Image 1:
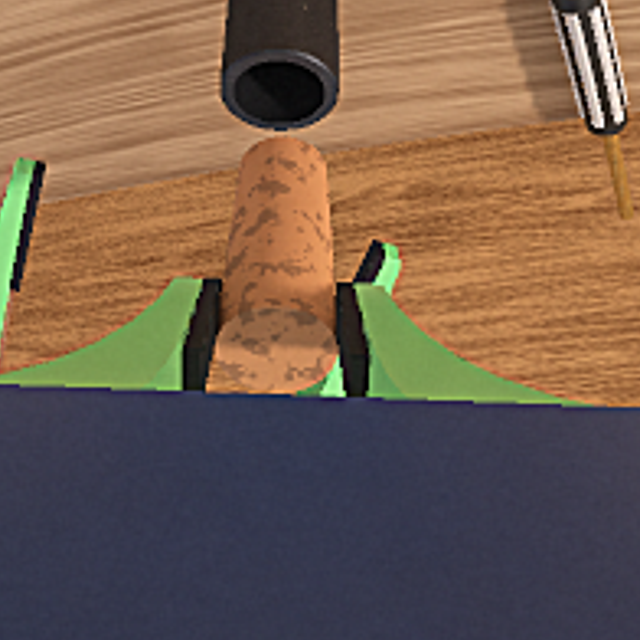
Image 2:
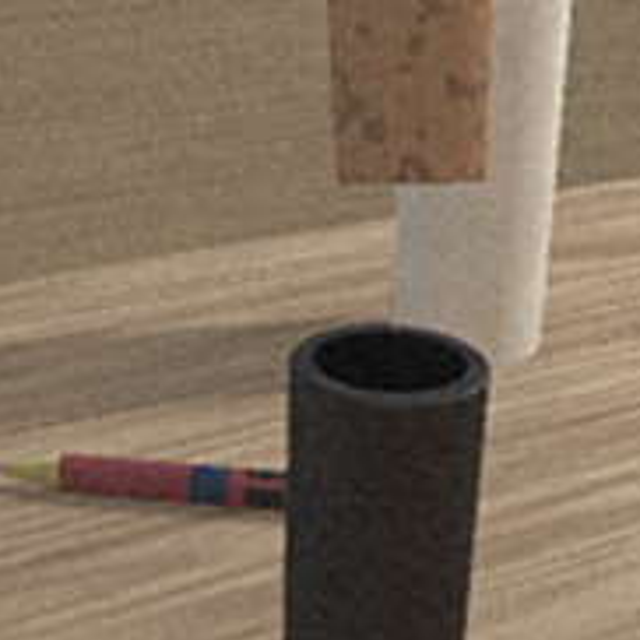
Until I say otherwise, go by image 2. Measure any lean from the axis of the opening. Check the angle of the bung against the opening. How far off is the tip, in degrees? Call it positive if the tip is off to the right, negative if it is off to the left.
+4.5°

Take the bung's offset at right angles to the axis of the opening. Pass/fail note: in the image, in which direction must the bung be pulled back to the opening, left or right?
Left

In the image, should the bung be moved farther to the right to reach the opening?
No

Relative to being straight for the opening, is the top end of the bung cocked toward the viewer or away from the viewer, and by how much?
Away from the viewer, 14.9°

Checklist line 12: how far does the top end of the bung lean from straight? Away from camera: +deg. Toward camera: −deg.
14.9°
